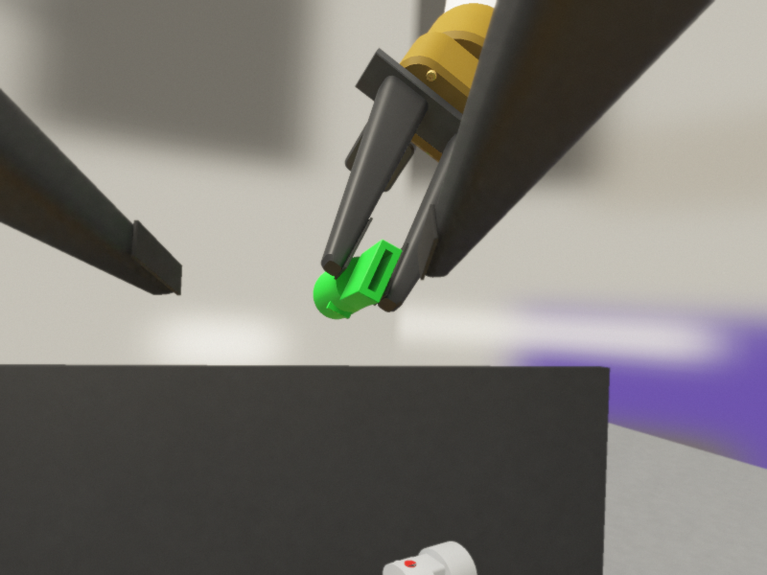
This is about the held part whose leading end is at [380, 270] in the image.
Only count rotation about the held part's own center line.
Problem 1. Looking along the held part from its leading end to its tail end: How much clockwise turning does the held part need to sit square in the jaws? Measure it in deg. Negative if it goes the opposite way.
6.1
